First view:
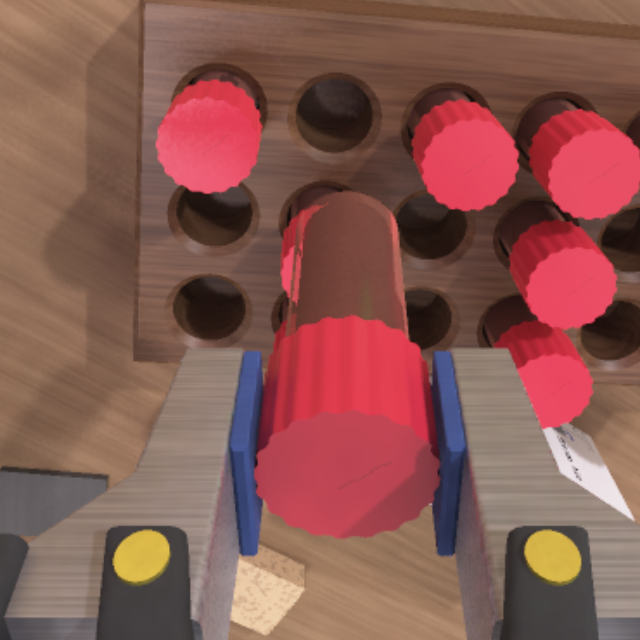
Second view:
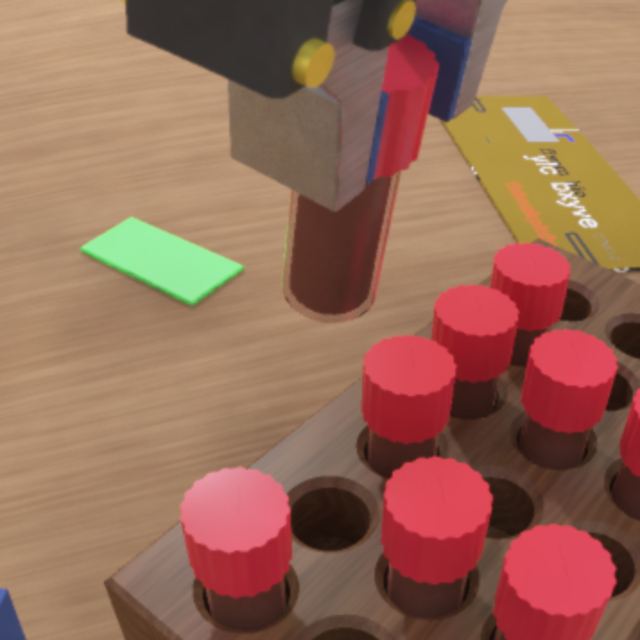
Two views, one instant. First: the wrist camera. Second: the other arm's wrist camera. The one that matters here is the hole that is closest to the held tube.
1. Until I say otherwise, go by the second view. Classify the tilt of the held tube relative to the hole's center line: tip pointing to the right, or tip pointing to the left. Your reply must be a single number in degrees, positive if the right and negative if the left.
-6

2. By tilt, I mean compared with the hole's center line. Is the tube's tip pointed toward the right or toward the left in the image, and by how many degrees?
Toward the left, 6°

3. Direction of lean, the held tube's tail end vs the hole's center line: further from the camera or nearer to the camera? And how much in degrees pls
Nearer, 8 degrees

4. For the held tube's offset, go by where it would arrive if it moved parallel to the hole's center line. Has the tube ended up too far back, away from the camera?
No

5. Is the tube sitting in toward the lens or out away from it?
in
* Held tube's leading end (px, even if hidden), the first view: [347, 231]
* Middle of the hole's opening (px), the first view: [334, 118]
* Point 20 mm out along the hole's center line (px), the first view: [339, 146]
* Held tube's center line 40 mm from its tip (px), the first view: [347, 432]
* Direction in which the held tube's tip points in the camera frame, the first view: [0.00, -0.47, 0.88]
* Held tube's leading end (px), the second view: [328, 292]
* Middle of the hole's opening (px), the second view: [329, 512]
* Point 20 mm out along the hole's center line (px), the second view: [329, 450]
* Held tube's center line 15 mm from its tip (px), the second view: [338, 225]
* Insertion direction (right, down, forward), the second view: [-0.07, 0.75, 0.66]
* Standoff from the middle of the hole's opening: 6.02 cm
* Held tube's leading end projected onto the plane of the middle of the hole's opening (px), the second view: [328, 516]
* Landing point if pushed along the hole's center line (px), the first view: [330, 120]
